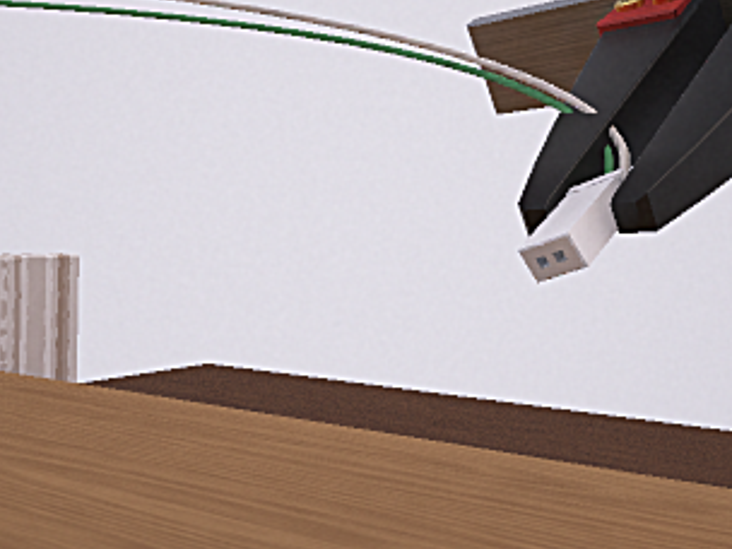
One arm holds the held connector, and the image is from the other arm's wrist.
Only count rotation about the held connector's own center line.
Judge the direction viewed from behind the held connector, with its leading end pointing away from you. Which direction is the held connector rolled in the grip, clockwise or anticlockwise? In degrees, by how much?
Clockwise, 15°
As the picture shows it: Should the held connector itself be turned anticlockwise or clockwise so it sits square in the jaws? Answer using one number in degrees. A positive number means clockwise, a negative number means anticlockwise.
15
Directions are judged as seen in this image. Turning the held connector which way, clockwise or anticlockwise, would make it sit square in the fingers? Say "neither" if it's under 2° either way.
Clockwise
